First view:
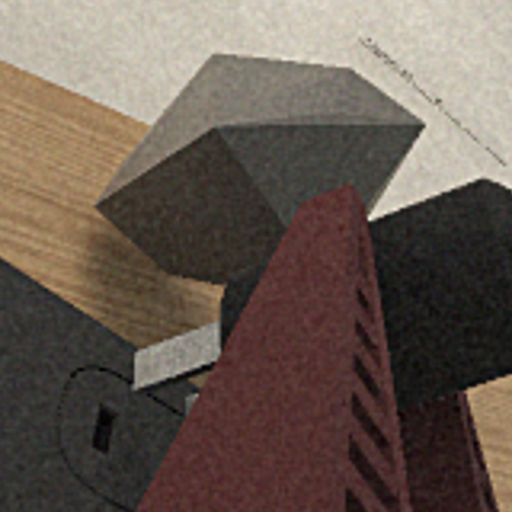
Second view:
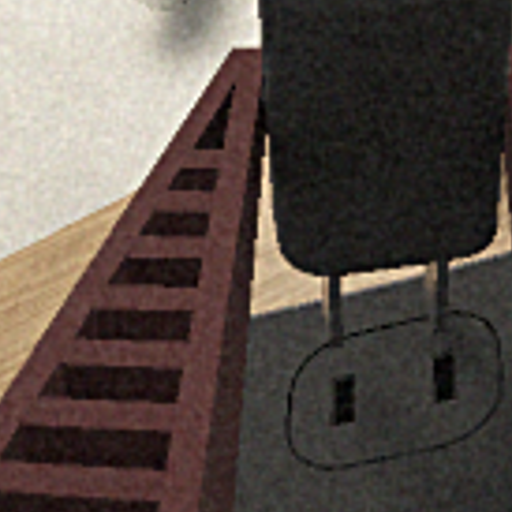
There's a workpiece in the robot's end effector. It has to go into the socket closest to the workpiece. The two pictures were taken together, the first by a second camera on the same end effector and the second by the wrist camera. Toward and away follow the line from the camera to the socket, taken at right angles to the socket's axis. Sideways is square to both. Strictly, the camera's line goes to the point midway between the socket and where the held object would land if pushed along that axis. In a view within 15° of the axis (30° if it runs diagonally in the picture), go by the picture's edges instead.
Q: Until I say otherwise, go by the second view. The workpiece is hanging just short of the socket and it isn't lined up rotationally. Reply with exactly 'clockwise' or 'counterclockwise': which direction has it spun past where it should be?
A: counterclockwise
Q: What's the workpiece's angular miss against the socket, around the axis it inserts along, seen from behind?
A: 11.0 degrees counterclockwise
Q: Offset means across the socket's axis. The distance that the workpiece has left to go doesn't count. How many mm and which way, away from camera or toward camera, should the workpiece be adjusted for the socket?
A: 8 mm toward the camera.
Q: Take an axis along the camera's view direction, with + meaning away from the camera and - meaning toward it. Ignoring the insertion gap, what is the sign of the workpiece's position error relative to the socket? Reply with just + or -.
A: +
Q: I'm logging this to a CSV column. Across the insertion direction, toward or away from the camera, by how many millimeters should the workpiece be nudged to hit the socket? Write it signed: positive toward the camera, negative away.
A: 8
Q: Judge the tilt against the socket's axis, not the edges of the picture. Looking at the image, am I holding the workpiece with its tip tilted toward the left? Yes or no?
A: Yes
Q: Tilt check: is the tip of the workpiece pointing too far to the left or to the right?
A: left
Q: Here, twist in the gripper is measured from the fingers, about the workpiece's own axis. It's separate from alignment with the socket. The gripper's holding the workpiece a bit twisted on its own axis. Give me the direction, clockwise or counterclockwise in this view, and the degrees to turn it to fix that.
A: Clockwise, 11.0°
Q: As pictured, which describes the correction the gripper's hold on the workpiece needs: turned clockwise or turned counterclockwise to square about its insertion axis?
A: It needs to be turned clockwise.
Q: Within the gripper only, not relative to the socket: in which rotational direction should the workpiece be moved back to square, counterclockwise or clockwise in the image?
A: Clockwise
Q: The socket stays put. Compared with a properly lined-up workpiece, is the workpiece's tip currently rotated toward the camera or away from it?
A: The tip is rotated 8.4° away from the camera.
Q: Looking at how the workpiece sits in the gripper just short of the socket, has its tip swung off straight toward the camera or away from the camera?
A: Its tip has swung 8.4° away from the camera.
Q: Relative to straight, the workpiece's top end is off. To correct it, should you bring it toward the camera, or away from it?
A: away
